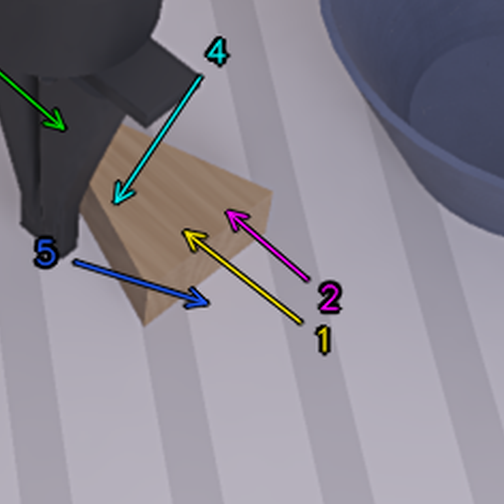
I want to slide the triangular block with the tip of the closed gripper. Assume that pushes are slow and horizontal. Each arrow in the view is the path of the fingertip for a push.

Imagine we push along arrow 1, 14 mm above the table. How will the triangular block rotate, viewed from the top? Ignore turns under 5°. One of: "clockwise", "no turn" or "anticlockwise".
no turn
